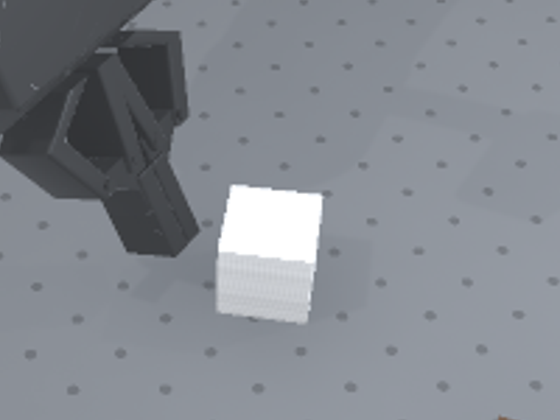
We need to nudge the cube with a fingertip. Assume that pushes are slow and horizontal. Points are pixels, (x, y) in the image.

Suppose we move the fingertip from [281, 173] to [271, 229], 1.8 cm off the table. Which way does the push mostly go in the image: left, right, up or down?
down

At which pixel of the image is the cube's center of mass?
[269, 254]

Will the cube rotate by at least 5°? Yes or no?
No
